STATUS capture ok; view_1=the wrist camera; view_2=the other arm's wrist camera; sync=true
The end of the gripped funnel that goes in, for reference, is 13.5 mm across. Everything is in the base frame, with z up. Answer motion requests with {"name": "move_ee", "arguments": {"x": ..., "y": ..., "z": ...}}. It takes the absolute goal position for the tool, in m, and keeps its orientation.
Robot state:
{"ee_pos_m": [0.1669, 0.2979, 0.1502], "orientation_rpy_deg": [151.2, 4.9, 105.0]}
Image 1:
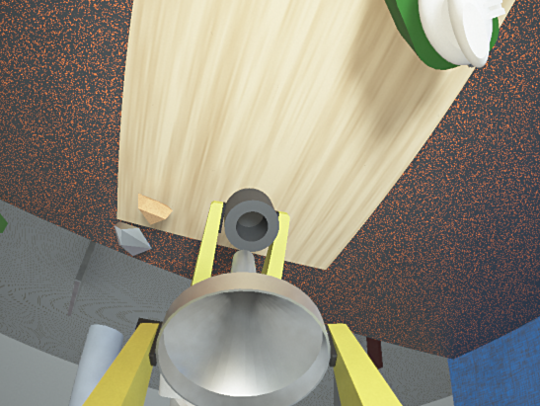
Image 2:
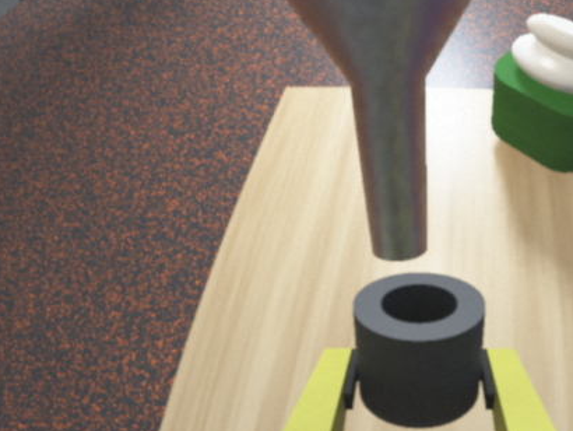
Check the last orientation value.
[151.2, 4.9, 105.0]
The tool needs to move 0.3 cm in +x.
{"name": "move_ee", "arguments": {"x": 0.1699, "y": 0.2979, "z": 0.1502}}
